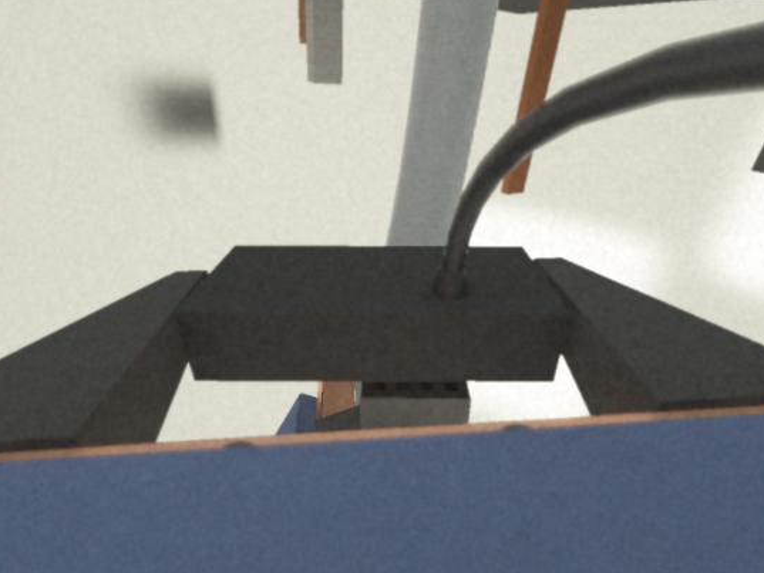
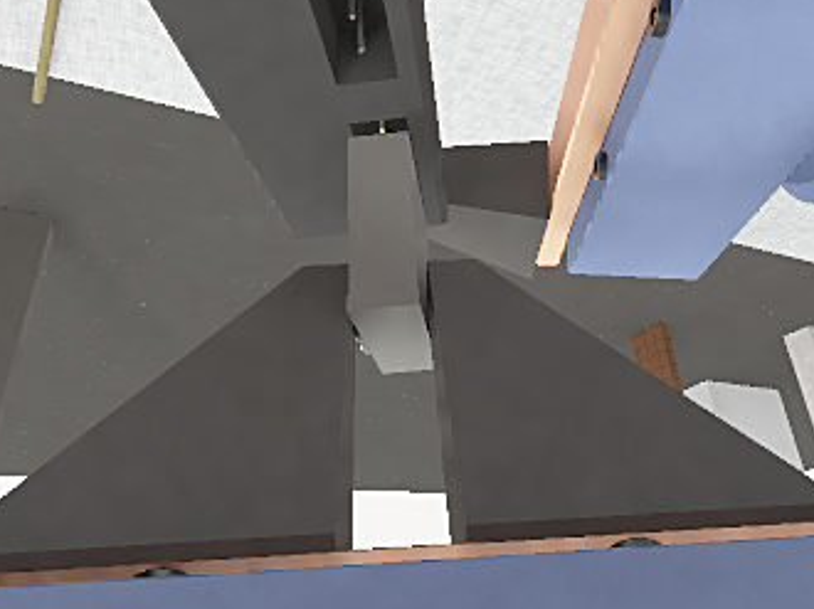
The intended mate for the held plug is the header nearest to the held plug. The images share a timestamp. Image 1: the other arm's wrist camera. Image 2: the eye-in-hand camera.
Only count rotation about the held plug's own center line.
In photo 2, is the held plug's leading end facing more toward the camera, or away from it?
away

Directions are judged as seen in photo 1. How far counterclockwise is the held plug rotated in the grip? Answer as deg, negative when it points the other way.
-7
